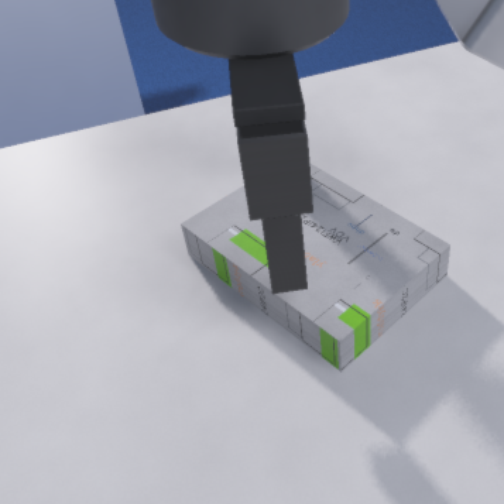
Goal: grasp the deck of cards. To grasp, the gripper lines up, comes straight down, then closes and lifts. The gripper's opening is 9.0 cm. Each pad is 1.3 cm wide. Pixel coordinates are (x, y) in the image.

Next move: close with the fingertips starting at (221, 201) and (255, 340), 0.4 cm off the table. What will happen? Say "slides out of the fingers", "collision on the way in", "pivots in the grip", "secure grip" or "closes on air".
slides out of the fingers
